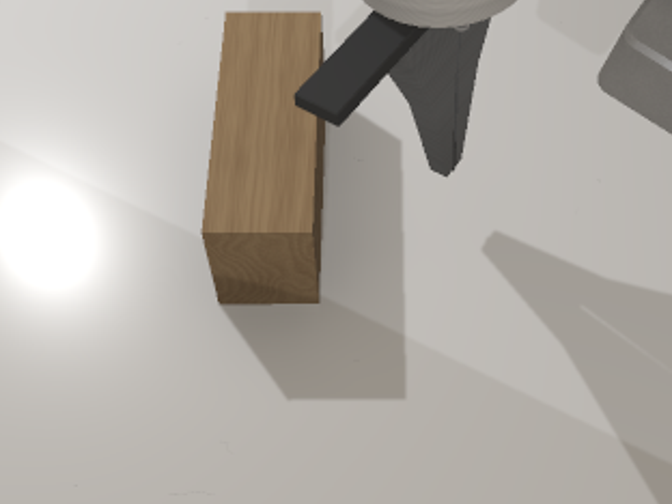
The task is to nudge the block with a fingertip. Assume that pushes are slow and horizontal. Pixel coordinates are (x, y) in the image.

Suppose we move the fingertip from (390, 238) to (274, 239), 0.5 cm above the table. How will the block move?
It slides, and turns clockwise by about 30° (seen from above).
